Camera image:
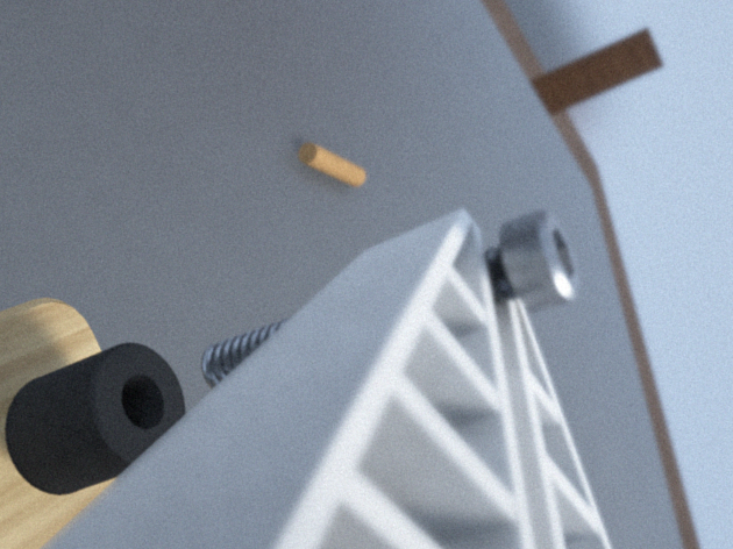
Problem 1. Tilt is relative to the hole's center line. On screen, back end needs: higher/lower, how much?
Higher, 2°
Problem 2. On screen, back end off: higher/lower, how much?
Lower, 2°
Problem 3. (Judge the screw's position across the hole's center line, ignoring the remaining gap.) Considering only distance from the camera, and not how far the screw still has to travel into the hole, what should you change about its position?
Move it closer to the camera
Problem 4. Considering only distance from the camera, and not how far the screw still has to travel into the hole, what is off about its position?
It is too far from the camera
